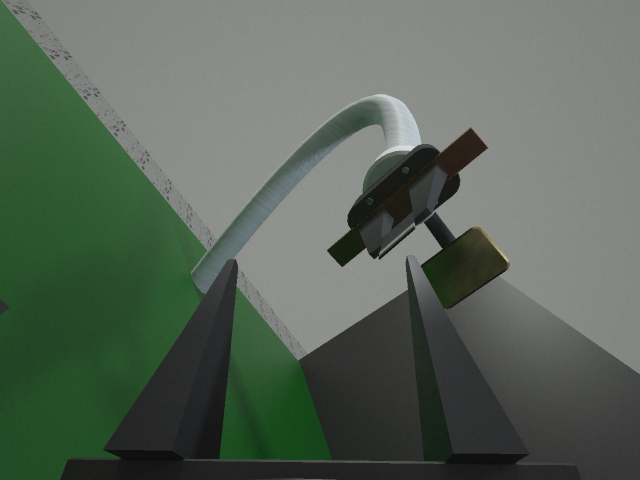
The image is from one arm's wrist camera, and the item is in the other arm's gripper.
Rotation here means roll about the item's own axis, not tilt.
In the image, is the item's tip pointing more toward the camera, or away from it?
Toward
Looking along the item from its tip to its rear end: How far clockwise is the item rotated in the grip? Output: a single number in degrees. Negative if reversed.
-2
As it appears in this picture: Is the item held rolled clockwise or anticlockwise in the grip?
Anticlockwise
